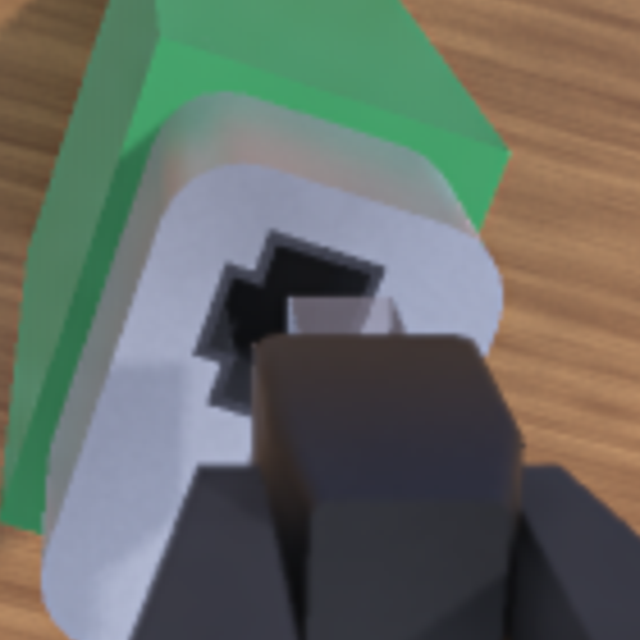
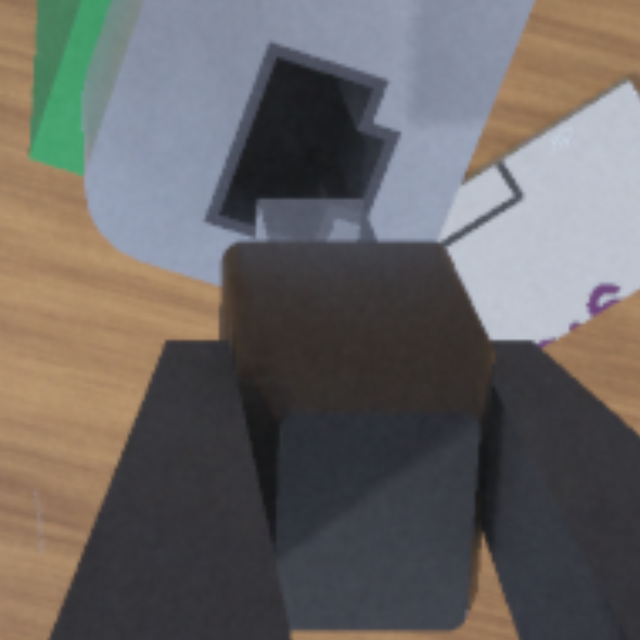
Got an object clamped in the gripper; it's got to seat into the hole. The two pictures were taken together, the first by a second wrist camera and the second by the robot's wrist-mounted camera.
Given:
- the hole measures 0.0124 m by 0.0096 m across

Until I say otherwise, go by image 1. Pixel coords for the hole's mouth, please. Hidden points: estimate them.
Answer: [295, 336]
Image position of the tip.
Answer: [336, 381]
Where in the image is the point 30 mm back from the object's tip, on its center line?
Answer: [390, 562]
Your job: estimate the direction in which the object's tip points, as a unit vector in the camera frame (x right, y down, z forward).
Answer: [0.00, -0.37, 0.93]
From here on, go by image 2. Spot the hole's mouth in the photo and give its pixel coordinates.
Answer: [295, 152]
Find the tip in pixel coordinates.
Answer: [305, 283]
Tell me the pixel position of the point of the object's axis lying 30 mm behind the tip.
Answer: [359, 472]
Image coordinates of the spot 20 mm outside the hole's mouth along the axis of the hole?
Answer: [323, 239]
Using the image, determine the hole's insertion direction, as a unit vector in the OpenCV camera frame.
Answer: [0.00, -0.37, 0.93]
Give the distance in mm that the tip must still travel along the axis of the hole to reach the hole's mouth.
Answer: 20 mm
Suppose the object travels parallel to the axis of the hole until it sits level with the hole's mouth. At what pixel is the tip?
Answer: [279, 193]
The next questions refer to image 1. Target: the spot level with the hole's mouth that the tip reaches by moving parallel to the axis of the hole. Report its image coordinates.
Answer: [310, 295]
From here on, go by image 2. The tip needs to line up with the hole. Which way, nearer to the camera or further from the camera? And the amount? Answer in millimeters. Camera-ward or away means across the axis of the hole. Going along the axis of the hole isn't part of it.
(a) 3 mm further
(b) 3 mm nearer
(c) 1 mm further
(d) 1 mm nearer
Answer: b
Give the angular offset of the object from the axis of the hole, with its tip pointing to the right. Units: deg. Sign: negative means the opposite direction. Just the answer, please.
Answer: 0
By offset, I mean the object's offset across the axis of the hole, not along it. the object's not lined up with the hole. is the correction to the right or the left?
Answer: to the right
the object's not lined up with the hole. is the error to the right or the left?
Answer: to the left
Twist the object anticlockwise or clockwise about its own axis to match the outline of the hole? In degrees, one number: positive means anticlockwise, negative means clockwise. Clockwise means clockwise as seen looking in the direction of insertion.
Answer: -18
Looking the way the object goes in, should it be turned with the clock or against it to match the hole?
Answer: With it
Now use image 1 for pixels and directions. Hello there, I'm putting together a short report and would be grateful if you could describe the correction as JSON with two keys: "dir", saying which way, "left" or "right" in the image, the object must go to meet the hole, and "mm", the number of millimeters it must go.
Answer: {"dir": "left", "mm": 2}
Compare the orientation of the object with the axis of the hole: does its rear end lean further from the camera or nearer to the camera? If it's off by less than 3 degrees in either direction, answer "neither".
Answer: neither
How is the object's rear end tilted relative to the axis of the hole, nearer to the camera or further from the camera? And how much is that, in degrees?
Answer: 0 degrees
